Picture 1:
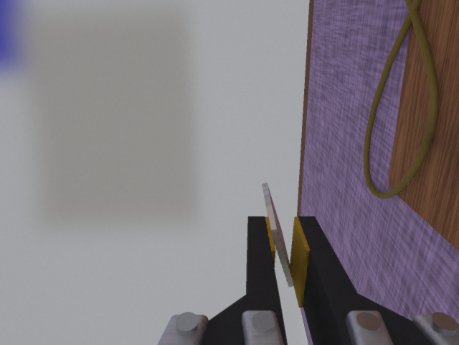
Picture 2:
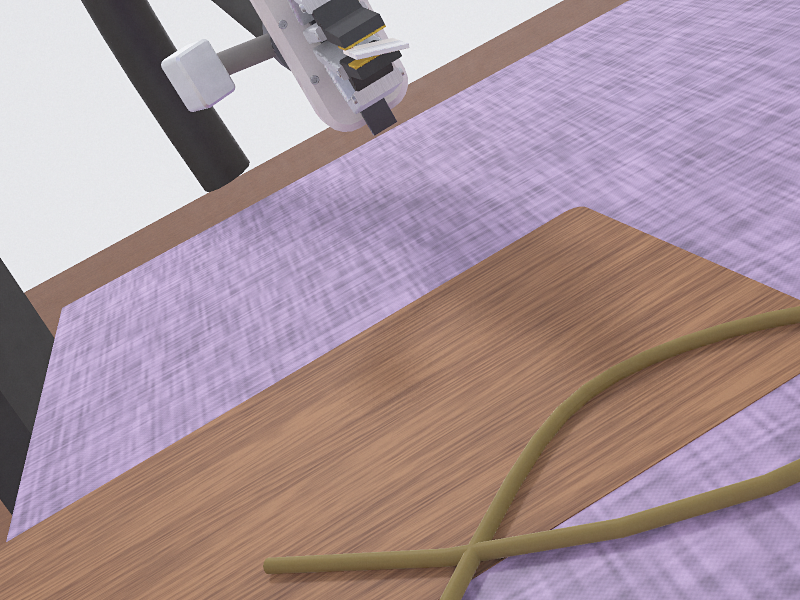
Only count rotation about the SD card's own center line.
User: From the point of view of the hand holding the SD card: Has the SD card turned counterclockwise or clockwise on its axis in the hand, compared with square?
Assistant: counterclockwise
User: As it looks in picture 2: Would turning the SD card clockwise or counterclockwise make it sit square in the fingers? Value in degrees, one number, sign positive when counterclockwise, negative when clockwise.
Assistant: 18
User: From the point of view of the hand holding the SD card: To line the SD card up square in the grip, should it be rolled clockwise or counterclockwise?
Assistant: clockwise
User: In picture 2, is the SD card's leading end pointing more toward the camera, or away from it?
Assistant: toward
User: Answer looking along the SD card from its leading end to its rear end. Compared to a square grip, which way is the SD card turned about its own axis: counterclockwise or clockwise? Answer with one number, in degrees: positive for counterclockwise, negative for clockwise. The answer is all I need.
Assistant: -18
